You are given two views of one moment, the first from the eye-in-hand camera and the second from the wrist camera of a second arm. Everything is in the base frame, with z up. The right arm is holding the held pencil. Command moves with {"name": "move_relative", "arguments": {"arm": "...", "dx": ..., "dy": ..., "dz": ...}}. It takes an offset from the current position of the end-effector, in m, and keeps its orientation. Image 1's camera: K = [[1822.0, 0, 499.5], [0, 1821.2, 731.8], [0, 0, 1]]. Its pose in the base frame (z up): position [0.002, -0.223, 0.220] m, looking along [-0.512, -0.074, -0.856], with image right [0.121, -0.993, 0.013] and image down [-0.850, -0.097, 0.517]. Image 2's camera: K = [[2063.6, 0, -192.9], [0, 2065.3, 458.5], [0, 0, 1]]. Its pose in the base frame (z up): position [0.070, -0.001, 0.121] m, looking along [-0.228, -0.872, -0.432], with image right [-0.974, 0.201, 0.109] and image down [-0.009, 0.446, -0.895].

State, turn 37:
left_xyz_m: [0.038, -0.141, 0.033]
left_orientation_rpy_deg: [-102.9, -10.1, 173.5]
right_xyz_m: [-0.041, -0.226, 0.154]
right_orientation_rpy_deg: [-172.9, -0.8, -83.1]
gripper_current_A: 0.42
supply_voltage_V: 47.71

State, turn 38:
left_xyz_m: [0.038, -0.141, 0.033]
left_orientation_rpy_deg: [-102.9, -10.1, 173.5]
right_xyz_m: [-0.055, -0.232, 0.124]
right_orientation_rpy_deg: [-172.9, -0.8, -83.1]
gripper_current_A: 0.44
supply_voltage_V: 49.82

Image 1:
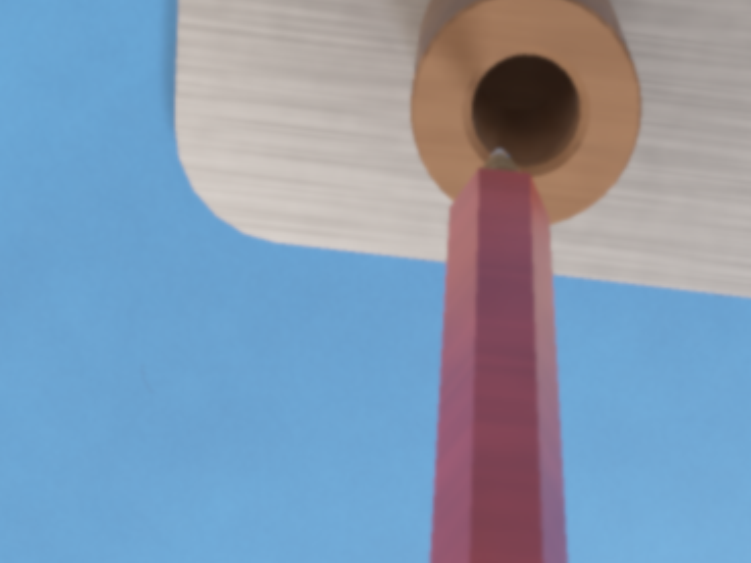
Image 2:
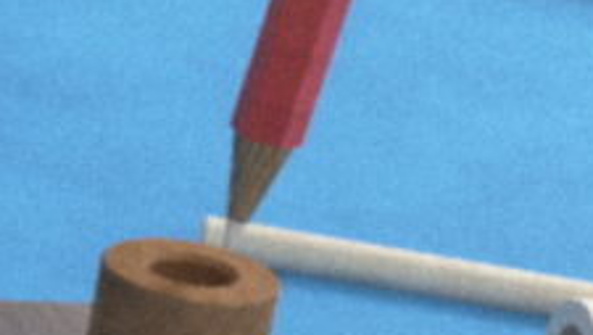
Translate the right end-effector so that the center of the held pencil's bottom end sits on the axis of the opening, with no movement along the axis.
{"name": "move_relative", "arguments": {"arm": "right", "dx": 0.003, "dy": -0.002, "dz": 0.000}}

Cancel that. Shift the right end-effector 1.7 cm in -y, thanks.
{"name": "move_relative", "arguments": {"arm": "right", "dx": 0.000, "dy": -0.017, "dz": 0.000}}
